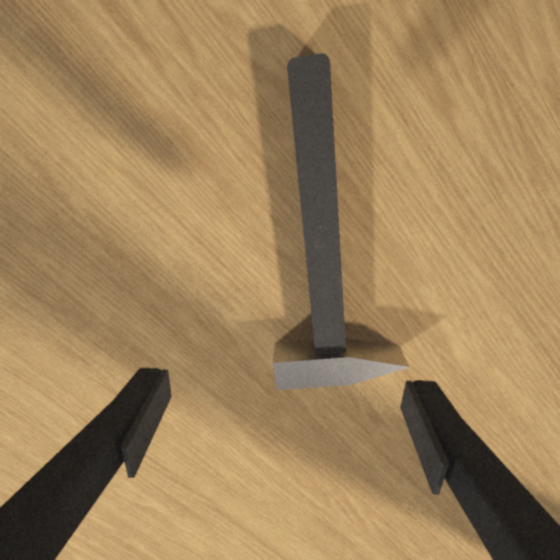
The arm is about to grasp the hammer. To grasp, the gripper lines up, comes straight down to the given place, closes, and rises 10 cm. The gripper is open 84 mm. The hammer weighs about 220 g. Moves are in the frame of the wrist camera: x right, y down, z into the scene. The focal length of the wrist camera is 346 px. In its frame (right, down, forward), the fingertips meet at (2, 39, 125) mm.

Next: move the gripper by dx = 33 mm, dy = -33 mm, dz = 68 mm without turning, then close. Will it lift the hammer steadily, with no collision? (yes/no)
yes
